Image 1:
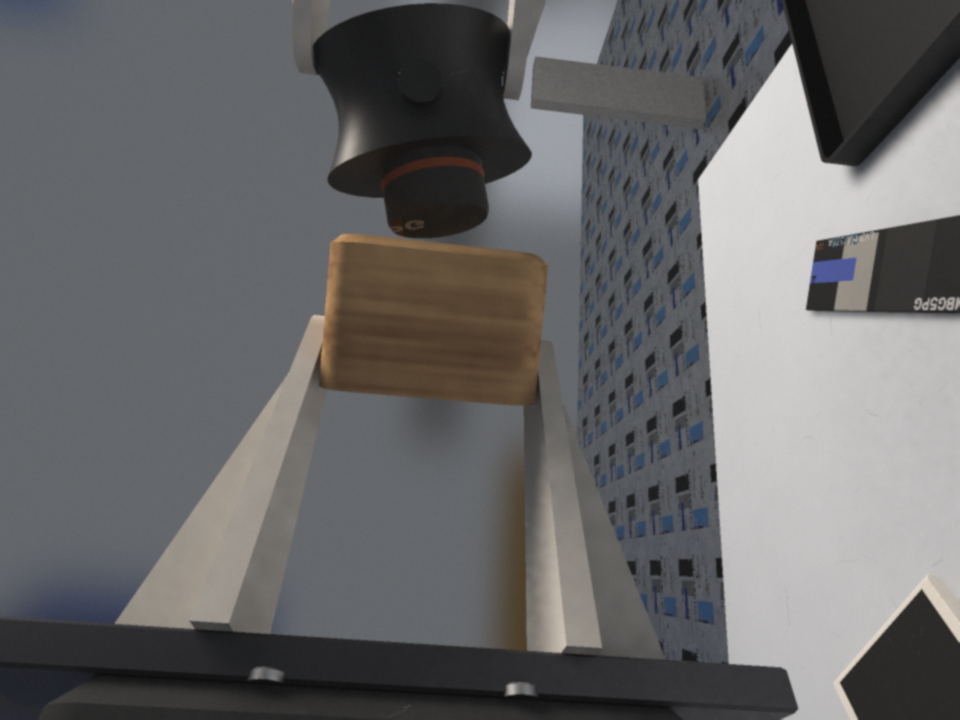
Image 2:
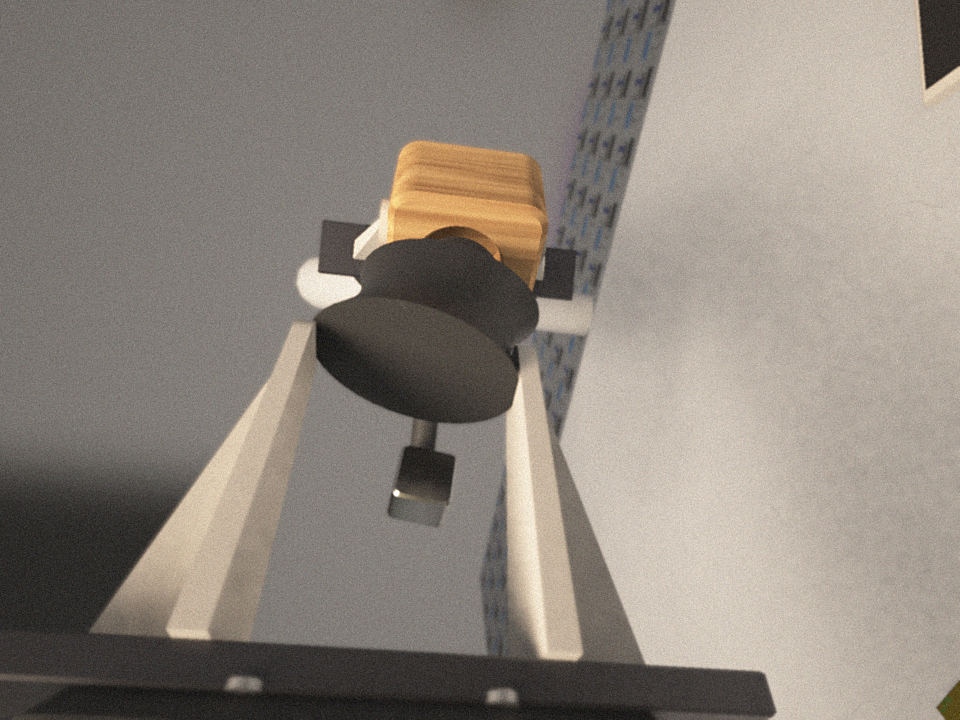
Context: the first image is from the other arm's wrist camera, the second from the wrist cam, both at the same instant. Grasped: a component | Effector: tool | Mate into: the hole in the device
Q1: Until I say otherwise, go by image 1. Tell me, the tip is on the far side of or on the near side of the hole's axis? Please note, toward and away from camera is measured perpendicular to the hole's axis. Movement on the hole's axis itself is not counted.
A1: far side
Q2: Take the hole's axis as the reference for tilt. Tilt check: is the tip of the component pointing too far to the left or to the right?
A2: right
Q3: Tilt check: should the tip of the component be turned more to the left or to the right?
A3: left
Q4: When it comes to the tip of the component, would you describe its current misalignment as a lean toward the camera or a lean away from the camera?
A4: Toward
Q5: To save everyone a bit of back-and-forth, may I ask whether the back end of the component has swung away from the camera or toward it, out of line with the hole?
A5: Away
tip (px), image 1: [439, 222]
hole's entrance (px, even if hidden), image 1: [434, 255]
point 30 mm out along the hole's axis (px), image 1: [445, 127]
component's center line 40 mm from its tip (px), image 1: [414, 65]
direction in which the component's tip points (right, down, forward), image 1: [0.16, 0.98, -0.09]
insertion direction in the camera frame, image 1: [-0.09, 0.99, 0.04]
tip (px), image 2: [460, 275]
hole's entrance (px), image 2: [458, 264]
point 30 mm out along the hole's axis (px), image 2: [454, 334]
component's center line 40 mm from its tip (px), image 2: [417, 354]
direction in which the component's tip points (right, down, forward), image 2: [0.22, -0.57, 0.79]
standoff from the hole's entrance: 8.4 mm
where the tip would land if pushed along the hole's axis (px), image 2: [461, 257]
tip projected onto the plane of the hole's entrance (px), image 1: [436, 257]
